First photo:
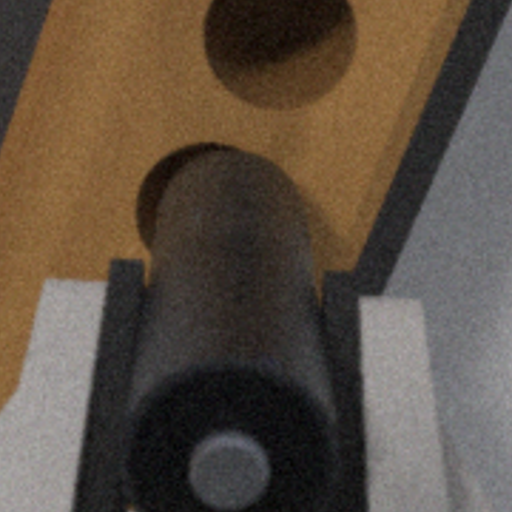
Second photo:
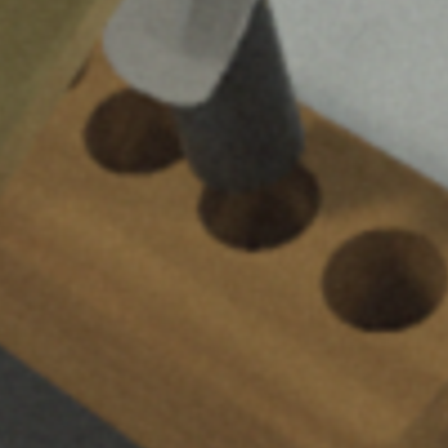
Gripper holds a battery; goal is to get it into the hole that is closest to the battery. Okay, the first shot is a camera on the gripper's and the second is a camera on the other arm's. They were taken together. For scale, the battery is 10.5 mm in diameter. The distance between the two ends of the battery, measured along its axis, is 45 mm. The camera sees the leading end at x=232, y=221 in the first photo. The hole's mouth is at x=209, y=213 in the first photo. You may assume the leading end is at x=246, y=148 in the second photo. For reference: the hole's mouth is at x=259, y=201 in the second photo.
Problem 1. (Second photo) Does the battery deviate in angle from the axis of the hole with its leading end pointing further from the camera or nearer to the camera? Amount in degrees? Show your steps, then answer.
Leading end at x=246, y=148
10 mm back along its center line: x=223, y=72
If it were straight, that would be at x=231, y=74
The difference has a component of 4.1 px further from the camera
At about 8.93 px/mm, that's 4.1 / 8.93 = 0.5 mm
Its tail end leans asin(0.5 / 10) = 3° that way, so its leading end points nearer to the camera
Answer: nearer, 3°

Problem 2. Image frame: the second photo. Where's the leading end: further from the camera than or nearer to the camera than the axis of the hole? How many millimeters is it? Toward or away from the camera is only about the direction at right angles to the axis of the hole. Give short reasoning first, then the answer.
The second photo: leading end at x=246, y=148, hole at x=259, y=201
The first photo: leading end at x=232, y=221, hole at x=209, y=213
Let g be the gap along the axis, d the offset away from the second photo's camera, and s the offset to the right in the second photo
s ≈ -0.2 mm
In the second photo it looks 4.7 mm out along the axis: 0.61 g + 0.79 d = 4.7
In the first photo it looks 0.4 mm out along the axis: 0.33 g - 0.53 d + 0.78 s = 0.4
Solving: g = 5.0 mm, d = 2.1 mm
Answer: further, 2.1 mm

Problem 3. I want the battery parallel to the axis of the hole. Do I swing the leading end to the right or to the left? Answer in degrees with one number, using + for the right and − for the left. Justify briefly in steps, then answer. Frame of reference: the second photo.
Leading end at x=246, y=148
10 mm back along its center line: x=223, y=72
If it were straight, that would be at x=231, y=74
The difference has a component of 7.3 px to the left
At about 12.06 px/mm, that's 7.3 / 12.06 = 0.6 mm
Its tail end leans asin(0.6 / 10) = 3° that way, so its leading end points to the right
Answer: -3
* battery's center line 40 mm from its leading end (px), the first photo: x=229, y=433
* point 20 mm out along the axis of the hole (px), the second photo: x=229, y=53
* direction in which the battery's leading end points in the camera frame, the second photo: [0.14, 0.70, 0.70]
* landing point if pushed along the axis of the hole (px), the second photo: x=254, y=183
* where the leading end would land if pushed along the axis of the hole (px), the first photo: x=232, y=198
